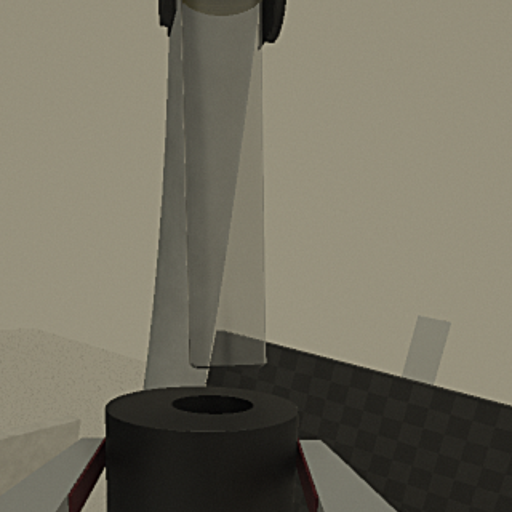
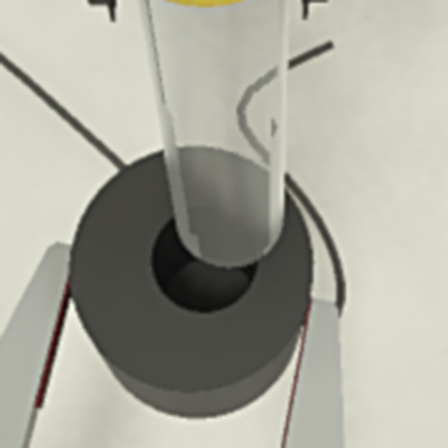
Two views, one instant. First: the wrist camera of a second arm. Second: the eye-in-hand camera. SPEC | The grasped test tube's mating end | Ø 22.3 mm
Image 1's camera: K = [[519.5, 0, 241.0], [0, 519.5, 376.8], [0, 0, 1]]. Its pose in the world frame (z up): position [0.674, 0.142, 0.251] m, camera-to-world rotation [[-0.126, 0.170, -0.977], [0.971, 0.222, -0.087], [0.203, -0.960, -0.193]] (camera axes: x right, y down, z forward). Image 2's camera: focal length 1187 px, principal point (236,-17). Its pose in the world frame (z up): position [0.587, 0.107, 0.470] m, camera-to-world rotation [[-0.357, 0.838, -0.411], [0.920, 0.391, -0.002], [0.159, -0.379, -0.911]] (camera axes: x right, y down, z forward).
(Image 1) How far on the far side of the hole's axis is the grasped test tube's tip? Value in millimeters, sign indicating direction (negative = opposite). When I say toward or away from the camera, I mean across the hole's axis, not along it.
8
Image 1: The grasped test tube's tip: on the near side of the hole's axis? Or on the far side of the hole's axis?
far side
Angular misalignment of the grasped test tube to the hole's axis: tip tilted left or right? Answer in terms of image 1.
right
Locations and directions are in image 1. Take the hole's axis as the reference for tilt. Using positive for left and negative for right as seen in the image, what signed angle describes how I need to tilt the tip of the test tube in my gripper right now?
3°
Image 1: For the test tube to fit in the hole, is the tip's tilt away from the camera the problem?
No
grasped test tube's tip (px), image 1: (227,367)
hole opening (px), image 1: (212,403)
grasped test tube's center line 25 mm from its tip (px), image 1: (226,280)
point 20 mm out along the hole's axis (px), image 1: (214,332)
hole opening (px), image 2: (204,258)
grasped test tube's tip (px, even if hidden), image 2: (229,216)
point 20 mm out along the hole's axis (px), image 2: (202,235)
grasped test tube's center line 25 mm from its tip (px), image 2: (226,168)
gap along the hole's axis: 9 mm
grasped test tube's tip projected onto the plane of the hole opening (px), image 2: (230,228)
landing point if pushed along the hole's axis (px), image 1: (226,398)
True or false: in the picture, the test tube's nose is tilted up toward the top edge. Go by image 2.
False
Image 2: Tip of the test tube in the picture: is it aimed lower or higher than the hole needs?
lower
